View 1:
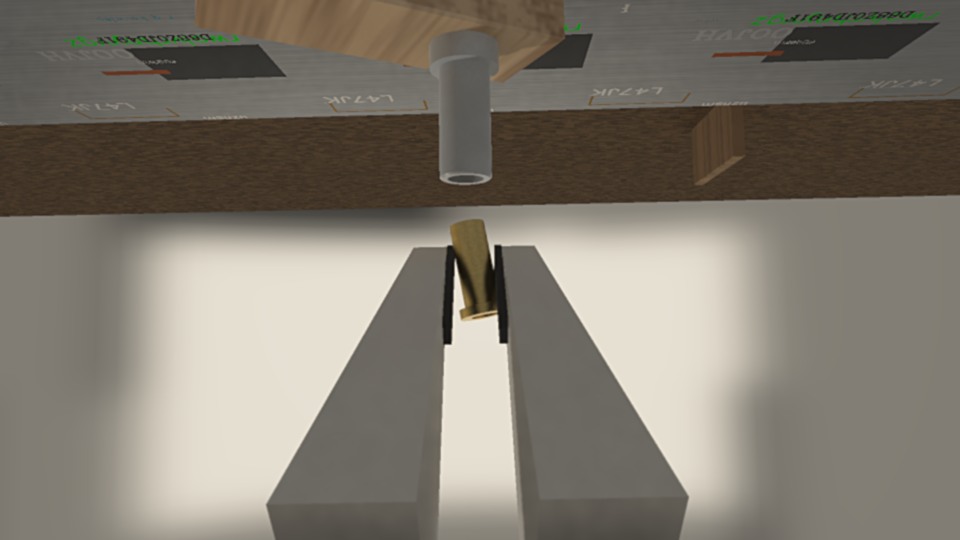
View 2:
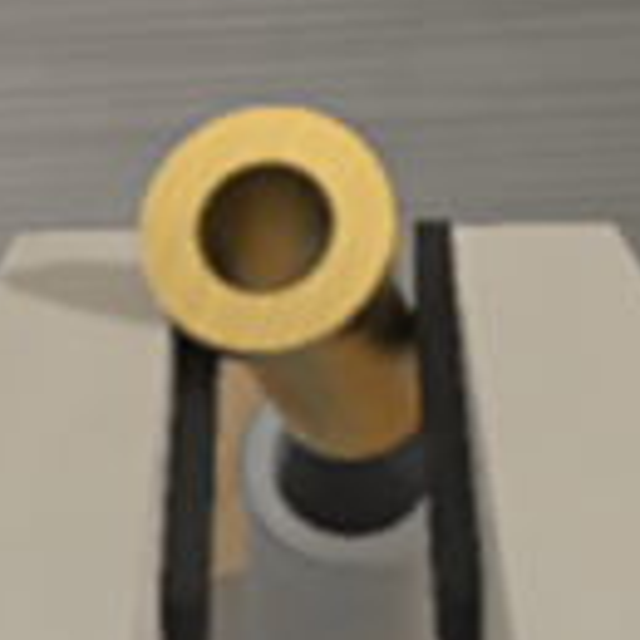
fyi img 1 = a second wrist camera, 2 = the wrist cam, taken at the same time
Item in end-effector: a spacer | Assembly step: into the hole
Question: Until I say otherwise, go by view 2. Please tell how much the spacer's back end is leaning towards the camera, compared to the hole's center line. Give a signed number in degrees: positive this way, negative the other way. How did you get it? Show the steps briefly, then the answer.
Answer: Leading end at [352, 377]
10 mm back along its center line: [312, 307]
If it were straight, that would be at [353, 280]
The difference has a component of 24.6 px closer to the camera
At about 21.16 px/mm, that's 24.6 / 21.16 = 1.2 mm
Its back end leans asin(1.2 / 10) = 7° that way, so its leading end points farther from the camera
=> 7

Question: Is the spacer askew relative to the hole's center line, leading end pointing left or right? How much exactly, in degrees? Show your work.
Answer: Leading end at [352, 377]
10 mm back along its center line: [312, 307]
If it were straight, that would be at [353, 280]
The difference has a component of 41.5 px left
At about 23.52 px/mm, that's 41.5 / 23.52 = 1.8 mm
Its back end leans asin(1.8 / 10) = 10° that way, so its leading end points right
=> 10° right
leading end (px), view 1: [466, 224]
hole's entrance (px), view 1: [465, 179]
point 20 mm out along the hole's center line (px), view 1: [467, 271]
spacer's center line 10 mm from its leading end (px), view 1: [475, 269]
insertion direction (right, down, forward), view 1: [-0.02, -1.00, 0.08]
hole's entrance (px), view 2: [352, 462]
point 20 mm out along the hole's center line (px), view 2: [353, 280]
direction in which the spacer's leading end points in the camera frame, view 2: [0.18, 0.31, 0.93]
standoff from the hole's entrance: 9.9 mm
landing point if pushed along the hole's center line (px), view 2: [352, 461]
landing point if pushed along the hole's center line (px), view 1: [465, 179]
